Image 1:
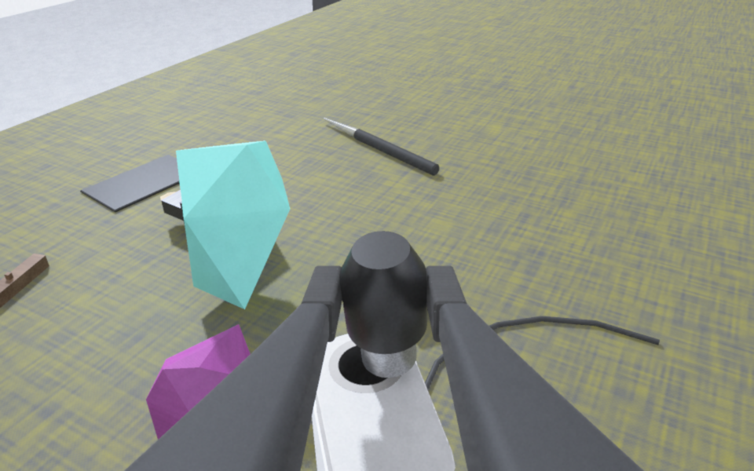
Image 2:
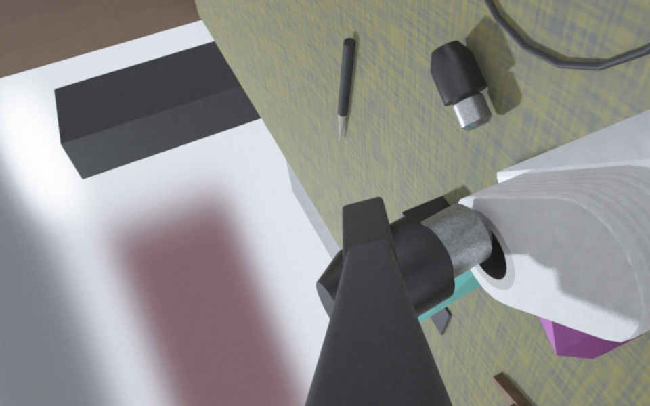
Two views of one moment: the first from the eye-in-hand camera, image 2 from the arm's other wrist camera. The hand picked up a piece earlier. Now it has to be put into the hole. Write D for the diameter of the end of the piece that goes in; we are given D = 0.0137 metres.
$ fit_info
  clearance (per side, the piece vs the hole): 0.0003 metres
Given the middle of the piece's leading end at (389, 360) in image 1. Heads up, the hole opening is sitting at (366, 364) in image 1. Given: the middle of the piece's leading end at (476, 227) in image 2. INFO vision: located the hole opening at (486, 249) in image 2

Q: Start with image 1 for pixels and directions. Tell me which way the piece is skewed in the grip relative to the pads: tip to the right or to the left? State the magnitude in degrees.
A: Right, 3°

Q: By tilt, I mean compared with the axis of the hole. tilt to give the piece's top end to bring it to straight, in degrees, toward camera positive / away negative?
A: -5°

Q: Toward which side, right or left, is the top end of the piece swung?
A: left

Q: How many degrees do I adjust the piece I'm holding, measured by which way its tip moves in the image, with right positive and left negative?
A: -3°
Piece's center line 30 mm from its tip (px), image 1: (382, 272)
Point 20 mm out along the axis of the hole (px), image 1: (365, 302)
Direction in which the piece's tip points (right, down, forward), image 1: [0.06, 0.78, 0.63]
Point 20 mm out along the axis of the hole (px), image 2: (406, 285)
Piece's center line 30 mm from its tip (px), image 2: (360, 293)
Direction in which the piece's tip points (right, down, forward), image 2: [0.86, -0.43, 0.29]
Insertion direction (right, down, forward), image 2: [0.91, -0.36, 0.22]
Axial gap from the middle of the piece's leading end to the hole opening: 1 mm
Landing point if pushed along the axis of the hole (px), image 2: (480, 225)
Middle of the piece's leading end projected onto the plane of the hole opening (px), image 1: (389, 363)
